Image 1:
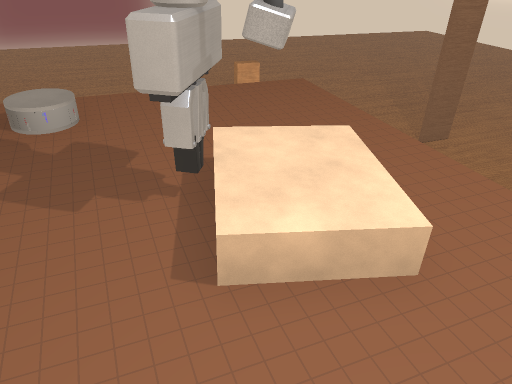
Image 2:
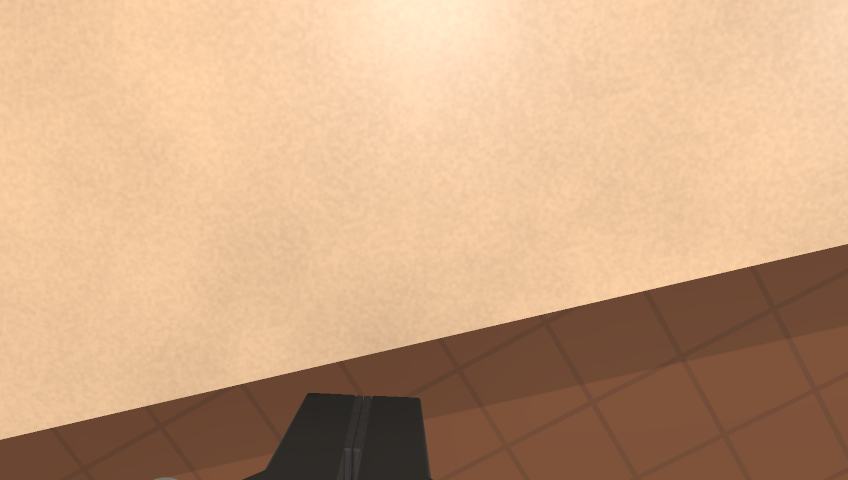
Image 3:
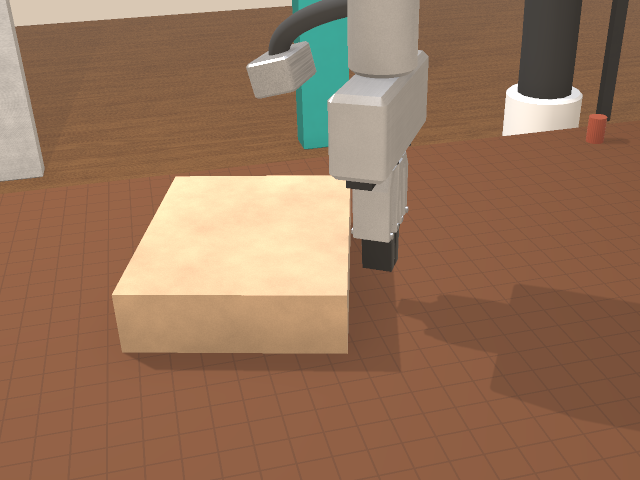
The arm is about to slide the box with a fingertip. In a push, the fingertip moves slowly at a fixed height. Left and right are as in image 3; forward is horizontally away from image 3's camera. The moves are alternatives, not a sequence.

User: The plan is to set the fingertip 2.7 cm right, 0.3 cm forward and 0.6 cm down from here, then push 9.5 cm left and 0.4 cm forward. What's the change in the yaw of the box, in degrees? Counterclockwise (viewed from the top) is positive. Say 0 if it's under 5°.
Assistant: -17

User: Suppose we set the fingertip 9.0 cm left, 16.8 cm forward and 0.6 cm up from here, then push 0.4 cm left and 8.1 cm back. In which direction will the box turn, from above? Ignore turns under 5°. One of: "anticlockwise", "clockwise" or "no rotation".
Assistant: no rotation

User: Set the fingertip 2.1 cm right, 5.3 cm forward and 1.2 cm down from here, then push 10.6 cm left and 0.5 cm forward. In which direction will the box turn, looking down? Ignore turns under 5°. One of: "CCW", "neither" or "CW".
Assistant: CCW

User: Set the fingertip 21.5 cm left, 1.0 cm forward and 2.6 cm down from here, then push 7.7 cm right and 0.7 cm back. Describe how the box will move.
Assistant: It slides, and turns counterclockwise by about 10° (seen from above).

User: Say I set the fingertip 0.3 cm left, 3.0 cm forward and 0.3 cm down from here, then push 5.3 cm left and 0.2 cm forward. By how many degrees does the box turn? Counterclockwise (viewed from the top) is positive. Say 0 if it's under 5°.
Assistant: 0

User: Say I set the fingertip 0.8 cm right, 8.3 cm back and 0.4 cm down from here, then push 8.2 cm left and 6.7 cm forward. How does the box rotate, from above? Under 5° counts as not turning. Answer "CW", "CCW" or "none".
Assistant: CW

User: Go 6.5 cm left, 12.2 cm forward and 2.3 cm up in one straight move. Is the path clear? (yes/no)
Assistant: no

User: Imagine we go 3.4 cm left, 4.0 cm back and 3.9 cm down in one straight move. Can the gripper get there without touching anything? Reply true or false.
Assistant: false

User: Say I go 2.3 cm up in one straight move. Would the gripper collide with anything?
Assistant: No.
